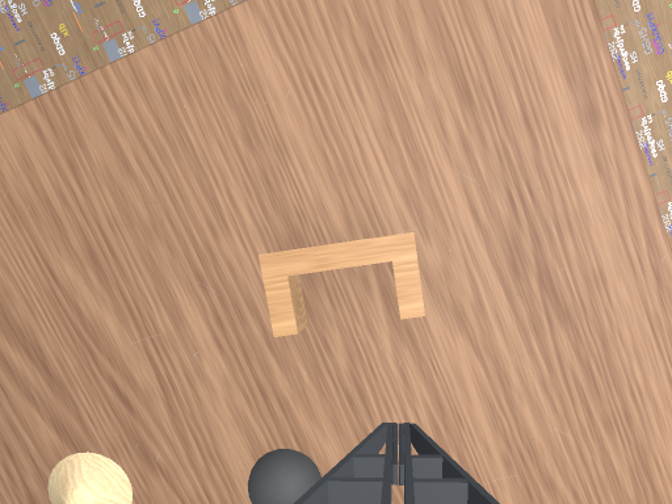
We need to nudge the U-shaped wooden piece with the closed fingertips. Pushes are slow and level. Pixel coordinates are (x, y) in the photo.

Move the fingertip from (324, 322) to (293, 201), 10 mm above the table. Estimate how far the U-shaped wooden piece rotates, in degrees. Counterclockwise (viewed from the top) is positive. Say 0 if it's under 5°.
-38

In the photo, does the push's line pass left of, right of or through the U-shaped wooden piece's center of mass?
Left of it

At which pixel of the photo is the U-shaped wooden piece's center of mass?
(343, 272)

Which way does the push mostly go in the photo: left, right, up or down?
up
